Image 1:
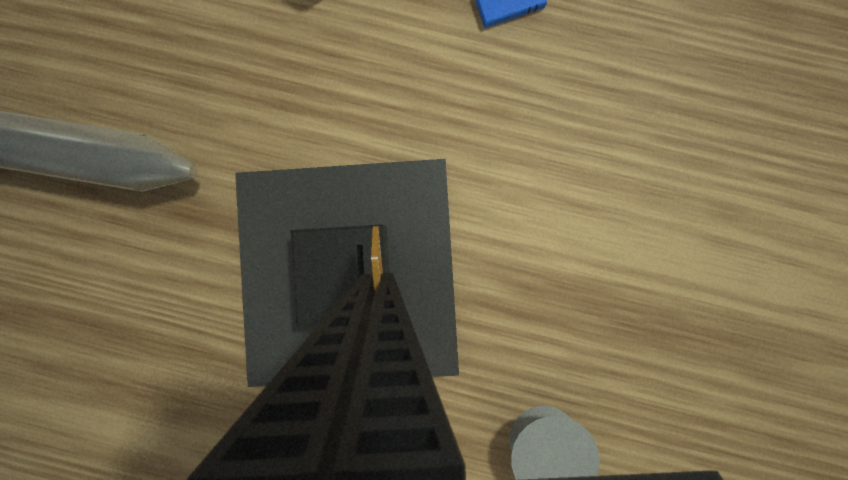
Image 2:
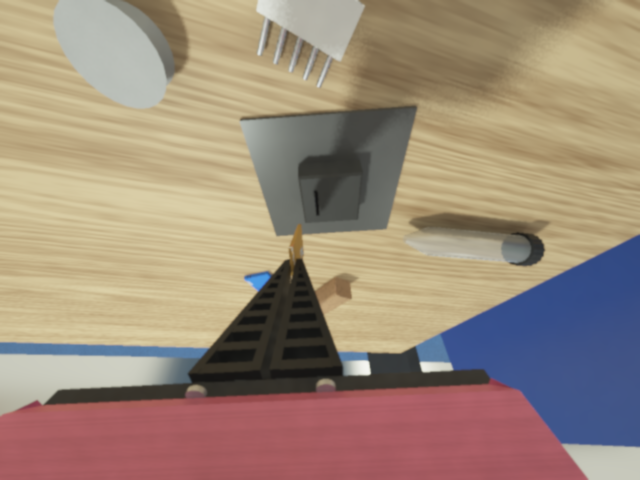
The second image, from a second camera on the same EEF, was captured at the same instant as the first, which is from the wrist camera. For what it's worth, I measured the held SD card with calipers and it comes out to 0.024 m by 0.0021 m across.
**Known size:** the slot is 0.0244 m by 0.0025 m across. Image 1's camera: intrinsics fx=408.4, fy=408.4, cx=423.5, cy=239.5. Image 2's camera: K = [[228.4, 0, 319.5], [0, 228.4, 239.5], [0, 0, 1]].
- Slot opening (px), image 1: [361, 271]
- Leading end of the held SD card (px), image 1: [378, 255]
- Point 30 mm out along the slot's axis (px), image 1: [347, 276]
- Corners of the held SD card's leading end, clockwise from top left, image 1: [372, 226], [378, 226], [383, 282], [378, 282]
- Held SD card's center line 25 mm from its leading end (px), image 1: [378, 284]
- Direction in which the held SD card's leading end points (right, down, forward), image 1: [-0.10, -0.36, 0.93]
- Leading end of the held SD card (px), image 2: [301, 239]
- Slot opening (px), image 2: [317, 203]
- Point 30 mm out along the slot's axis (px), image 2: [318, 234]
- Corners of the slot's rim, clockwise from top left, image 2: [314, 190], [317, 190], [319, 215], [316, 215]
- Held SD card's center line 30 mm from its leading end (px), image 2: [292, 264]
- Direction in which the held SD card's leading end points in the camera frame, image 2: [0.09, -0.49, 0.87]
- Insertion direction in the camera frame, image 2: [-0.03, -0.77, 0.63]
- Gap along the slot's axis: 27 mm
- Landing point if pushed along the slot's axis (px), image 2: [301, 212]
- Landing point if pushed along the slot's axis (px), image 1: [386, 253]

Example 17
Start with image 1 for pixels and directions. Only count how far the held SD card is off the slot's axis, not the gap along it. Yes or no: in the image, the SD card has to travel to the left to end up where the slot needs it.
Yes

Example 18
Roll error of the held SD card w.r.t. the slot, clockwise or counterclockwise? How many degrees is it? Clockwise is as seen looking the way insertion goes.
0°

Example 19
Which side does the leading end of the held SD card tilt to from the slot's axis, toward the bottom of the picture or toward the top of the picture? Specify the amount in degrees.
Up, 21°

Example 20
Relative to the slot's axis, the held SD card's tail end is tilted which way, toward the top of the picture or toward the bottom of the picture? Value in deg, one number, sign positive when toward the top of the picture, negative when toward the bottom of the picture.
-21

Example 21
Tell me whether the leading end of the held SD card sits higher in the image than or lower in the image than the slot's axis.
Higher

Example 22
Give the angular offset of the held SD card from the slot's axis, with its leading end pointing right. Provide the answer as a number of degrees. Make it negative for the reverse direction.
-7

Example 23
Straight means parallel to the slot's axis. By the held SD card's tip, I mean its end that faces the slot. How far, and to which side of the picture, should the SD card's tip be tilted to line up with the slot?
7° to the right

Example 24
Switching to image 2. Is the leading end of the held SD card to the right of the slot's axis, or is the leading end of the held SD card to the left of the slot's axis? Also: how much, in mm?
Left, 11 mm
